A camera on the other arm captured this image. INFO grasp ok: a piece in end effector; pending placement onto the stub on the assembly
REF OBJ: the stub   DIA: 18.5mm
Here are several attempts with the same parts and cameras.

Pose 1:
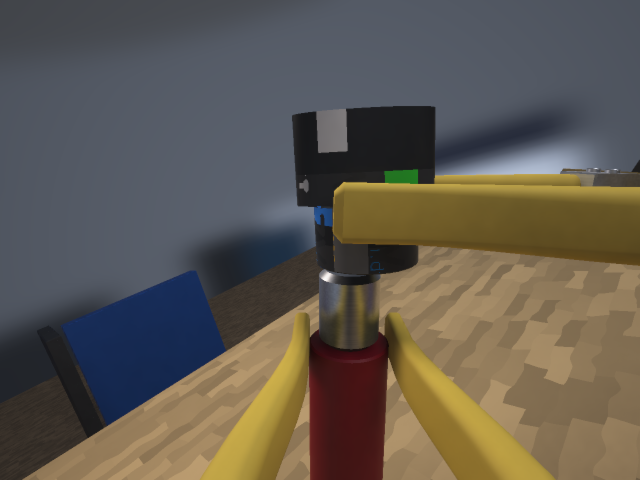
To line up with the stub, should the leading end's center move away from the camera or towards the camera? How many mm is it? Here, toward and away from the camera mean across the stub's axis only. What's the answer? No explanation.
Away, 7.7 mm
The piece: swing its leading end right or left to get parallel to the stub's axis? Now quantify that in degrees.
Left, 3 deg
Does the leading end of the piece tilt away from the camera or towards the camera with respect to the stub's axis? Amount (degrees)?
Towards, 1 deg
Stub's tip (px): (349, 268)

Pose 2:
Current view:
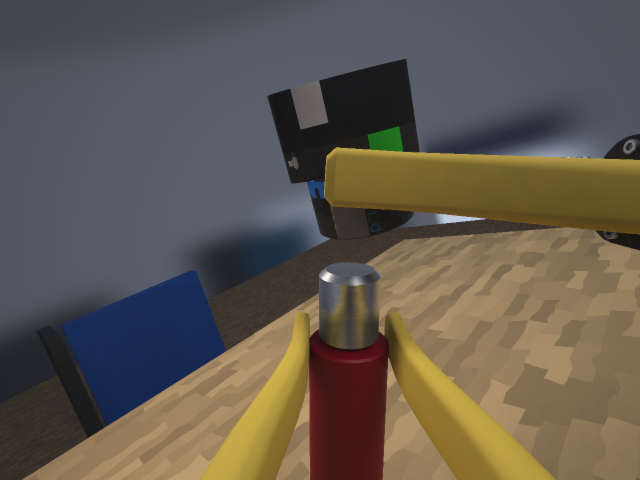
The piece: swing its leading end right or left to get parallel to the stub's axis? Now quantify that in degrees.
Left, 13 deg
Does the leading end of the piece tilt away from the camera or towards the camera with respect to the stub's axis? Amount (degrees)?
Away, 9 deg
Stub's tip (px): (349, 268)

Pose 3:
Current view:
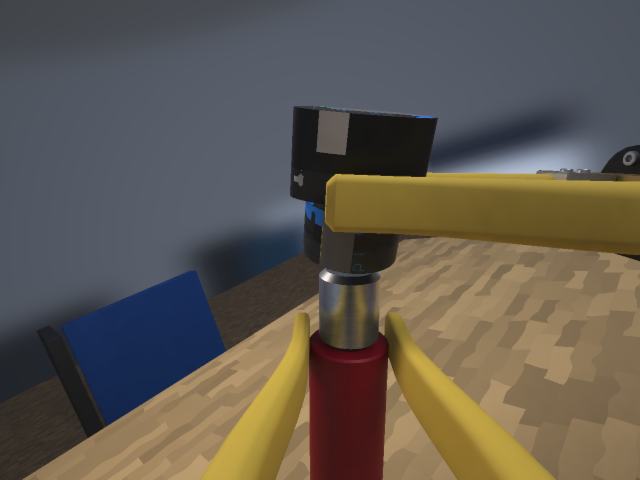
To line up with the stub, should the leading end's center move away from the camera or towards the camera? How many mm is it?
Away, 0.1 mm
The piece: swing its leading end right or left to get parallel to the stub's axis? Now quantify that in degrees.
Right, 5 deg
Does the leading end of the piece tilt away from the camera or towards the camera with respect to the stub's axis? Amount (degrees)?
Away, 12 deg
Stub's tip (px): (349, 268)

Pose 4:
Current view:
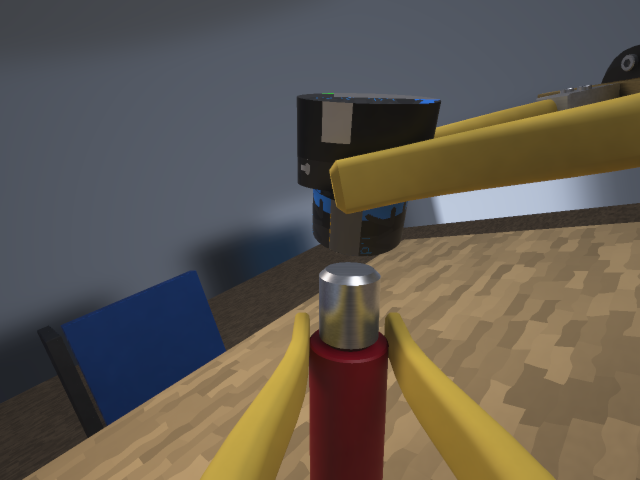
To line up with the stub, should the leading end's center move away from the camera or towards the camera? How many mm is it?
Towards, 6.0 mm
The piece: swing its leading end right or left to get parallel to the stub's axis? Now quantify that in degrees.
Right, 3 deg
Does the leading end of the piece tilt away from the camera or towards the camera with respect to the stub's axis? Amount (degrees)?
Away, 20 deg
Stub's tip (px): (349, 268)

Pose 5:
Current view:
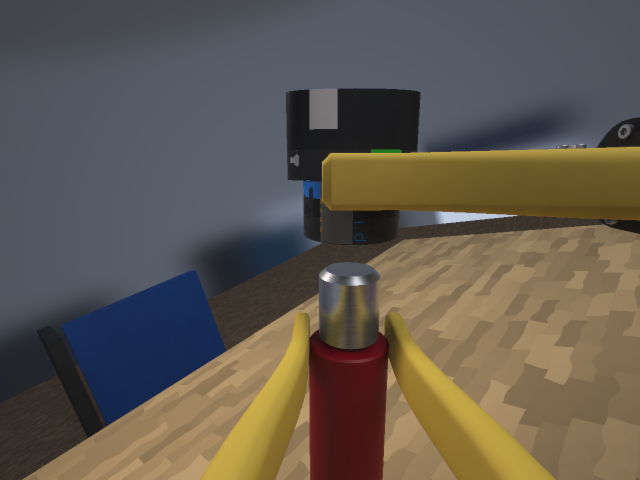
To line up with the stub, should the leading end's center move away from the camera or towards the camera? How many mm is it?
0.0 mm
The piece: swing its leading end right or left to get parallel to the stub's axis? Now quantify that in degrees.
0 deg
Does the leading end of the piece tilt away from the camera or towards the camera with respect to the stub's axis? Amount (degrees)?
0 deg
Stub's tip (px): (349, 268)

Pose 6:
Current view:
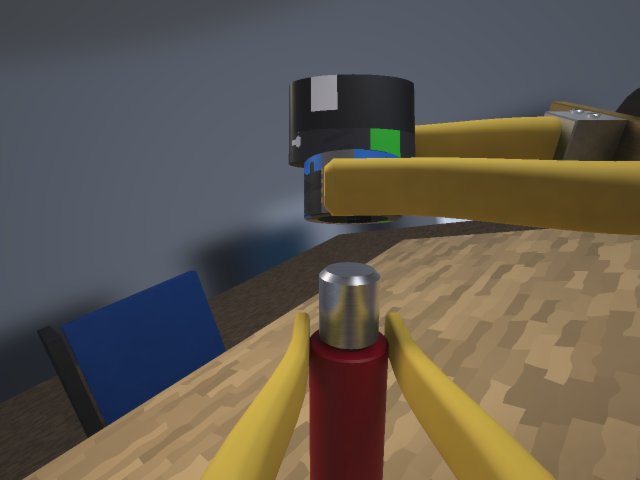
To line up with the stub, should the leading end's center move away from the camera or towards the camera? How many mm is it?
Away, 2.4 mm
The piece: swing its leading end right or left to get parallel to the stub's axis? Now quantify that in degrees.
Left, 1 deg
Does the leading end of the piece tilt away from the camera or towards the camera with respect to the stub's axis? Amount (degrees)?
Towards, 16 deg
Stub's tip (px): (349, 268)

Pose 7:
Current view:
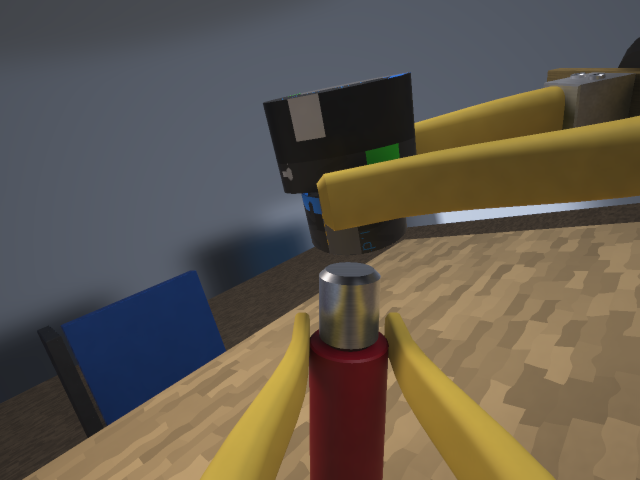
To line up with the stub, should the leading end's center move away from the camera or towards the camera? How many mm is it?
Away, 1.2 mm
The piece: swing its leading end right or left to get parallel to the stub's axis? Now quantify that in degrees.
Left, 9 deg
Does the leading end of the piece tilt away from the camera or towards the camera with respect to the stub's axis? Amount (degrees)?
Away, 15 deg
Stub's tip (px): (349, 268)

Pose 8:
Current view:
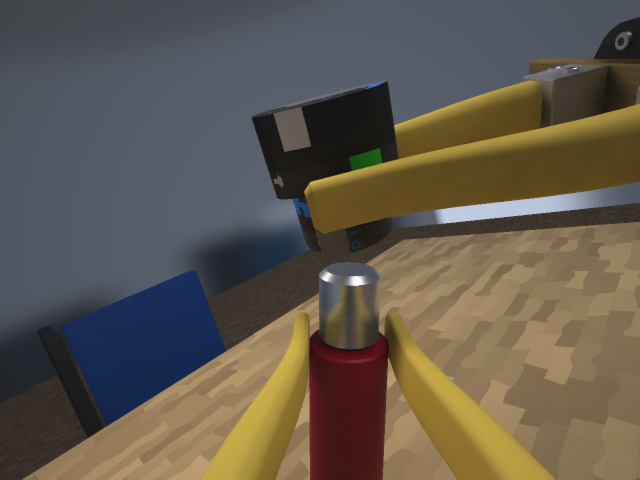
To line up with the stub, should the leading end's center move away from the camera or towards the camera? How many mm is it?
Towards, 5.3 mm
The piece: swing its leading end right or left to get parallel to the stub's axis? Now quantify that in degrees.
Left, 12 deg
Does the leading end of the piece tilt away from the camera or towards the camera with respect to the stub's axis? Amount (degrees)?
Away, 17 deg
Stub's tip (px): (349, 268)
